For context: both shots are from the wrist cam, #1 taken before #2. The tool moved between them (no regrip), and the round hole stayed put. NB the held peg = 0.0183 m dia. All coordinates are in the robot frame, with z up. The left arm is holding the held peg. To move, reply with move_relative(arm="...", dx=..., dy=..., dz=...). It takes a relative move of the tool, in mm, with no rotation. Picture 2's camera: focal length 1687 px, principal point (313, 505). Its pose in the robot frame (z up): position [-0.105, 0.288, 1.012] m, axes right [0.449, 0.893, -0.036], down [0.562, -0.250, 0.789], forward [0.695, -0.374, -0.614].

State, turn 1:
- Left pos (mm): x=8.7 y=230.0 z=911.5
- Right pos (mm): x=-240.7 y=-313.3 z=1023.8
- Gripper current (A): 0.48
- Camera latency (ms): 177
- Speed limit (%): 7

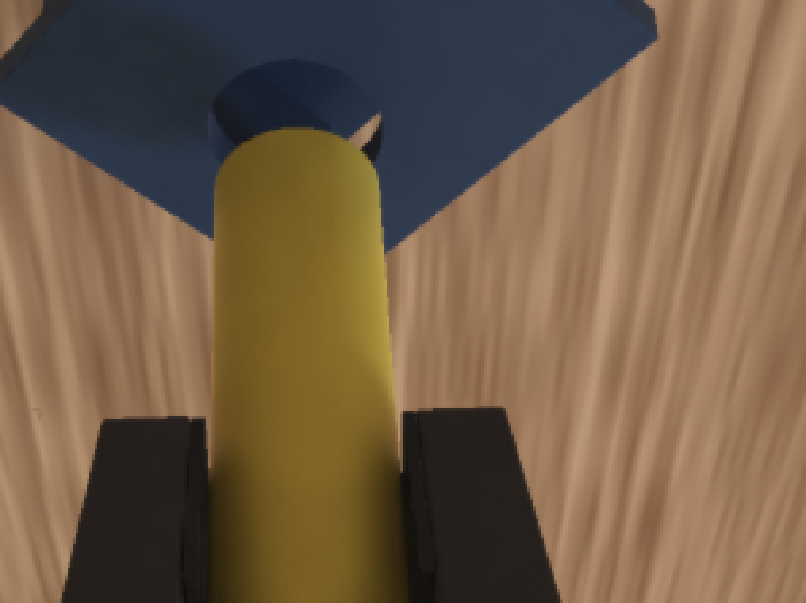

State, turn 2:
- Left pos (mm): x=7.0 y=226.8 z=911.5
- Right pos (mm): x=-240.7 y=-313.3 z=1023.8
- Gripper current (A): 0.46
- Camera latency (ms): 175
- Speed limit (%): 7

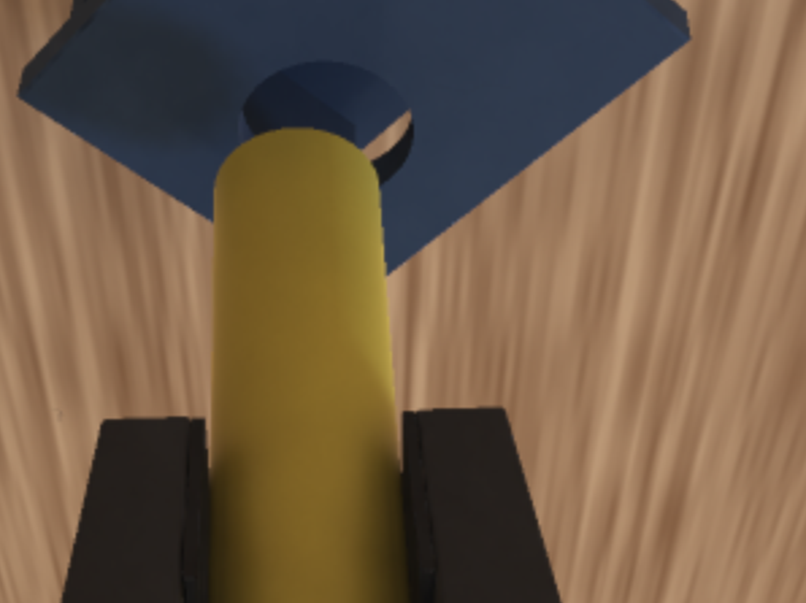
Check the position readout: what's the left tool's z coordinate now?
911.5 mm

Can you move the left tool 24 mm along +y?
move_relative(arm="left", dx=0.0, dy=24.0, dz=0.0)

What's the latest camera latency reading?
175 ms
